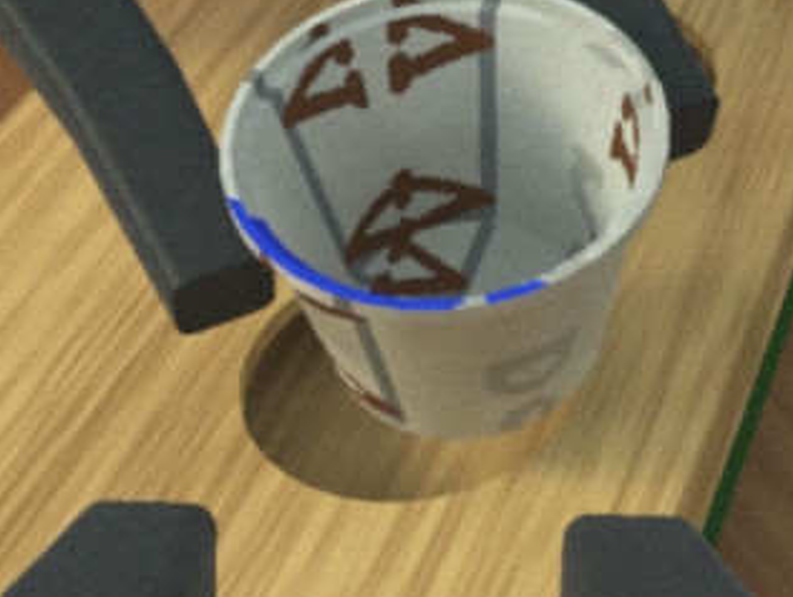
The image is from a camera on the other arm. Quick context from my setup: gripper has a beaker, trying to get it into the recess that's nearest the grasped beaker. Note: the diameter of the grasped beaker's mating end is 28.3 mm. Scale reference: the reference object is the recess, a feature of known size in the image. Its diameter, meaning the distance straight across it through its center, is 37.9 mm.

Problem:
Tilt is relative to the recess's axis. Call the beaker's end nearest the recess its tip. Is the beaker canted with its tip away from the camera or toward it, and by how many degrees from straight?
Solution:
Tip away from the camera, 10°

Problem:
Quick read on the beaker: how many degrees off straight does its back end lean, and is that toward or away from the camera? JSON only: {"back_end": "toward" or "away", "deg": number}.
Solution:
{"back_end": "toward", "deg": 10}

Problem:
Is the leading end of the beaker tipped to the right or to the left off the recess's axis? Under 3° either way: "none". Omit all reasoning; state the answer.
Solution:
none

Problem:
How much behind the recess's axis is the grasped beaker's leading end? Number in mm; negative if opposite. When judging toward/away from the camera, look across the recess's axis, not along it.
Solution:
-3.4
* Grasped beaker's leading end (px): (466, 324)
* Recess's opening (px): (410, 367)
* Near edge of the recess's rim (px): (429, 498)
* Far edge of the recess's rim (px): (394, 255)
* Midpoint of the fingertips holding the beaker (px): (457, 213)
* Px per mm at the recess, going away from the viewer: 6.5
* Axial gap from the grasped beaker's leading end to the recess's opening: 8.2 mm
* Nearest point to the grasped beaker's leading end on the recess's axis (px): (400, 313)
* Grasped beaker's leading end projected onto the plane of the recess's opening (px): (474, 379)
